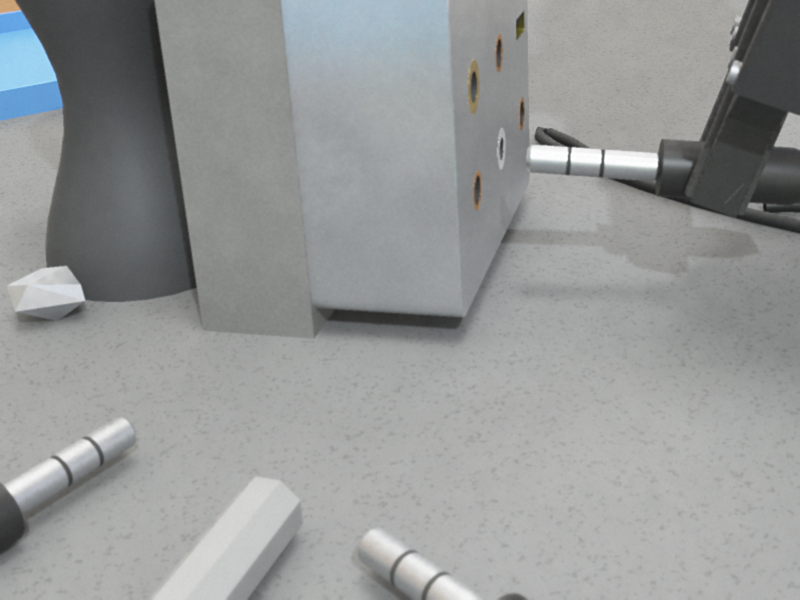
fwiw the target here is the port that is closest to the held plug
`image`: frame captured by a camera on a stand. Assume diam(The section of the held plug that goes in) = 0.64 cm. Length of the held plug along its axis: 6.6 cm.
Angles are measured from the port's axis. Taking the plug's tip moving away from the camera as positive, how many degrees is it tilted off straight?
-10°

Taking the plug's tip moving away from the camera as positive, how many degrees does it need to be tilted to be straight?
10°

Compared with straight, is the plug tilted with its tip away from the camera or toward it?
It's tilted with its tip toward the camera.

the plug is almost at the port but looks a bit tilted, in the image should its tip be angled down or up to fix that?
its tip should be angled down.

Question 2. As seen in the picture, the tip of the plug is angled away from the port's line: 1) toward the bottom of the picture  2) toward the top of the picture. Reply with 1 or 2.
2

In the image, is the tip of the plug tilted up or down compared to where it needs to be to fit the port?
up

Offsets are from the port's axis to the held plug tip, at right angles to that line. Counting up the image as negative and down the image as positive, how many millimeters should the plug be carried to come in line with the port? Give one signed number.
+8 mm

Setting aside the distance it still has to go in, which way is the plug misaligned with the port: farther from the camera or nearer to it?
Farther

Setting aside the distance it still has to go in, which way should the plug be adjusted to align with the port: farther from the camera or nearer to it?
Nearer

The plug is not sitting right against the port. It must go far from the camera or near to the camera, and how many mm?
Near to the camera, by 2 mm.
